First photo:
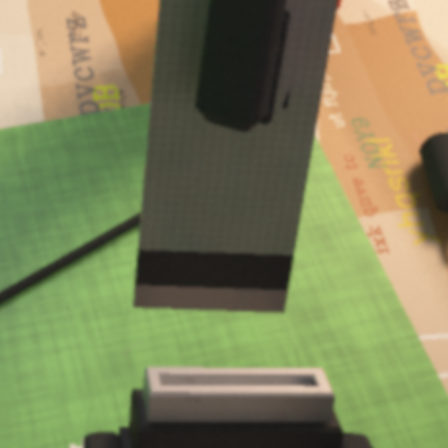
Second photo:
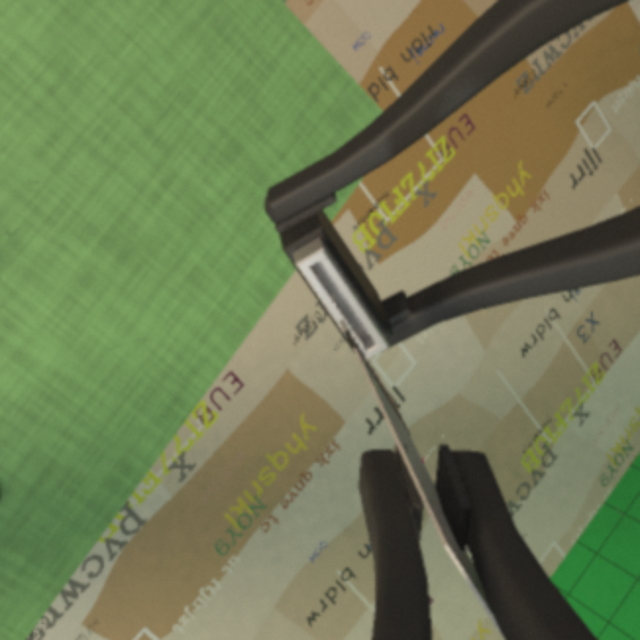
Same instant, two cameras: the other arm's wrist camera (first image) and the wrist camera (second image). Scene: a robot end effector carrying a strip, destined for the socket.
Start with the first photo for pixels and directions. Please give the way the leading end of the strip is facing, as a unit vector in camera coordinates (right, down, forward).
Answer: [-0.03, 0.90, 0.43]
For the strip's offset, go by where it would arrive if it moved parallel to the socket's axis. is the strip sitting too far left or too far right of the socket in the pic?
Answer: too far left
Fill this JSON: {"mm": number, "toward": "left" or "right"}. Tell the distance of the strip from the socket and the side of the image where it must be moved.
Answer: {"mm": 5, "toward": "right"}
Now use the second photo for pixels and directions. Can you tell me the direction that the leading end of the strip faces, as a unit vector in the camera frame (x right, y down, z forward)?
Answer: [-0.12, -0.27, 0.96]
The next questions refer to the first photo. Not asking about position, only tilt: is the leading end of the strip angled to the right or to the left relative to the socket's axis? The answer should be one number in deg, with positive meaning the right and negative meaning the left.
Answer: -1.4
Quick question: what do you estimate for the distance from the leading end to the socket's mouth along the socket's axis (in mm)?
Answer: 12 mm
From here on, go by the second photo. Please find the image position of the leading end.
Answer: [367, 362]
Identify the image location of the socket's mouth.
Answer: [343, 307]
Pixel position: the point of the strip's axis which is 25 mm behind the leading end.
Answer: [406, 444]
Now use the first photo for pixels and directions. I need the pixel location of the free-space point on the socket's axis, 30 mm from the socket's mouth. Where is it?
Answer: [259, 199]
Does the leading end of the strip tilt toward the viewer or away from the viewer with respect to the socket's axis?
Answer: Away
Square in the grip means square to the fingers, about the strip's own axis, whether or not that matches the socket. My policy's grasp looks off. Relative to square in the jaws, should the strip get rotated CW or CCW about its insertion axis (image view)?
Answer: CW
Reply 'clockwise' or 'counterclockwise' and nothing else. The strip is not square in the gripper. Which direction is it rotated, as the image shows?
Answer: counterclockwise
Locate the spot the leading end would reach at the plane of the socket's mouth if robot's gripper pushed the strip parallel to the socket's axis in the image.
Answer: [201, 378]
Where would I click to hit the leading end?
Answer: [208, 308]
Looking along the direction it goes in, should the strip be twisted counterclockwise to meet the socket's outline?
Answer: Yes.
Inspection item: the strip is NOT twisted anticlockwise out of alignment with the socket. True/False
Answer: True
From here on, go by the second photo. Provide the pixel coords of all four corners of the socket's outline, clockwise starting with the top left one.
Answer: [310, 267], [319, 262], [376, 345], [367, 350]
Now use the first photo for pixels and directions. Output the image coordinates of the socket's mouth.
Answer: [238, 379]
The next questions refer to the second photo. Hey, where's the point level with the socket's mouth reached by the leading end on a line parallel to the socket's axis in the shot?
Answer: [356, 327]
